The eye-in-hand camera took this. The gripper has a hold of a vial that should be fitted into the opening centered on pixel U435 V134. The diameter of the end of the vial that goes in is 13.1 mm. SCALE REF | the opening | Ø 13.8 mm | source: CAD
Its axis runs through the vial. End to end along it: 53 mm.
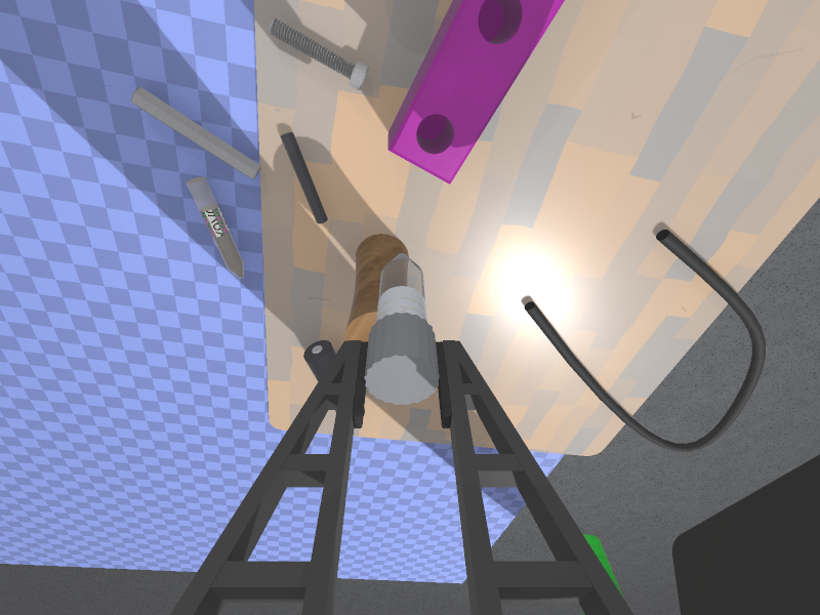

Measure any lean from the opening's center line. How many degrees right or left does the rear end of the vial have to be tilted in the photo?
2° right.

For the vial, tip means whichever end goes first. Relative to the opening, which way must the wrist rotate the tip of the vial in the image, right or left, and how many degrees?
Left, 2 degrees

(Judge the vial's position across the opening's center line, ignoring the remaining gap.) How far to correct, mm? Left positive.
-18.9 mm

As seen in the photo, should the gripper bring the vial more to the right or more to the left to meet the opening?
It should bring it more to the right.

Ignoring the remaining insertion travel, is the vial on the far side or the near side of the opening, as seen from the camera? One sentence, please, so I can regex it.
It is on the far side.
